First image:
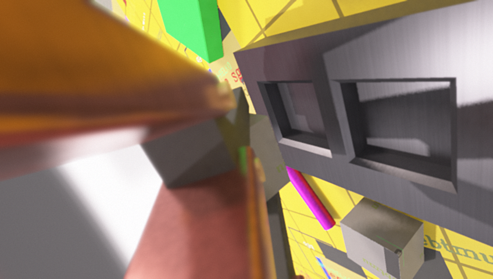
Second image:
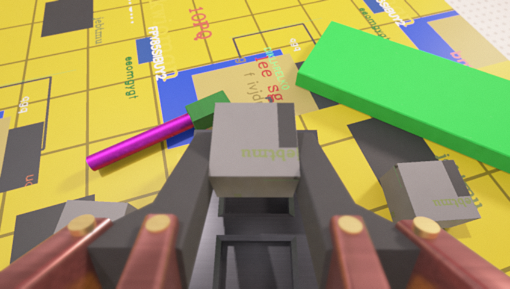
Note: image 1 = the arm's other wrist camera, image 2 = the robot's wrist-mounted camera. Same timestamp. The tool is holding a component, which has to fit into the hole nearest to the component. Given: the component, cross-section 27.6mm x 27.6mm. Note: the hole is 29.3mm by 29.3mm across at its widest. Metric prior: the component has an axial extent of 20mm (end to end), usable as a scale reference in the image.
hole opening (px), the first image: [291, 117]
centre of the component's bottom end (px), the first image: [257, 142]
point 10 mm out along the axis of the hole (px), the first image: [275, 128]
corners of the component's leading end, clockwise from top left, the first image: [227, 109], [267, 115], [291, 180], [250, 162]
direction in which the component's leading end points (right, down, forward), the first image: [0.76, -0.51, 0.39]
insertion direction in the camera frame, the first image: [0.76, -0.51, 0.39]
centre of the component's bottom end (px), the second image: [254, 162]
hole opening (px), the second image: [256, 180]
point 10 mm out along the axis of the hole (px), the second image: [256, 172]
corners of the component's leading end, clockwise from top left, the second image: [222, 132], [288, 132], [292, 197], [217, 197]
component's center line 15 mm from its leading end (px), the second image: [254, 144]
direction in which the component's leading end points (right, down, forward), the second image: [0.01, 0.48, 0.88]
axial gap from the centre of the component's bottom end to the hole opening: 20 mm
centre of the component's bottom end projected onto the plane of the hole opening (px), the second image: [255, 181]
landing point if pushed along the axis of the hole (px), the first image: [292, 118]
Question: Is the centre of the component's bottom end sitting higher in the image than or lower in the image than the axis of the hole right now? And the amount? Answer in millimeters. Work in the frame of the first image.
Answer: 1 mm lower
